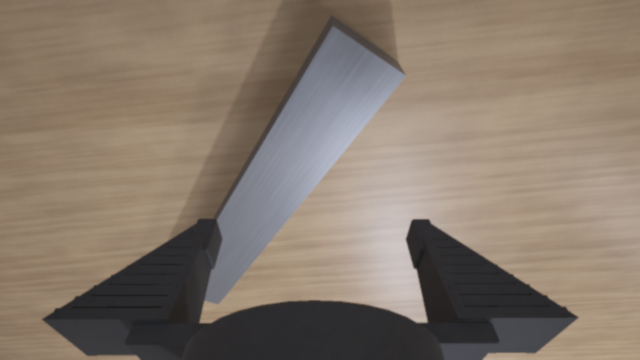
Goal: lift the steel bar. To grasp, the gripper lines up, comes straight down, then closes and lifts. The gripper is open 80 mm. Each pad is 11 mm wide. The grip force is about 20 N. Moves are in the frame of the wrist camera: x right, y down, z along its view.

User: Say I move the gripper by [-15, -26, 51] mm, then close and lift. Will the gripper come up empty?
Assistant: Yes

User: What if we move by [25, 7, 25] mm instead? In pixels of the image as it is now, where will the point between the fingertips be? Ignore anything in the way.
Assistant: [364, 235]

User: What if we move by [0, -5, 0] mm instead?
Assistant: [314, 216]

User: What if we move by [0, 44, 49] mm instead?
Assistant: [316, 290]

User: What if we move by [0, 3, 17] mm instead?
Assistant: [315, 230]

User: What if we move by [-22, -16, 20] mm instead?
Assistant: [270, 190]

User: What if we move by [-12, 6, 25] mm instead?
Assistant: [292, 234]

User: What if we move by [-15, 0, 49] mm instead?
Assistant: [290, 216]

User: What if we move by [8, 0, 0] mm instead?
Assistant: [334, 229]
